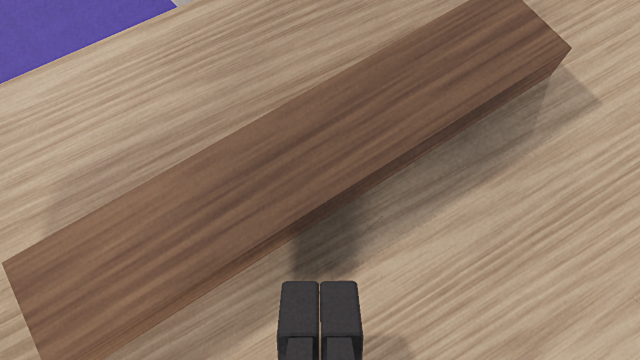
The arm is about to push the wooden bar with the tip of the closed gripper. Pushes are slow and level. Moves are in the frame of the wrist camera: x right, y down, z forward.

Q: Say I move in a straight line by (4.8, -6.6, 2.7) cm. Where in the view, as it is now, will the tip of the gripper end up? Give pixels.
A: (475, 66)

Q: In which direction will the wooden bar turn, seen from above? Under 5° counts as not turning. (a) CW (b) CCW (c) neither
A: b
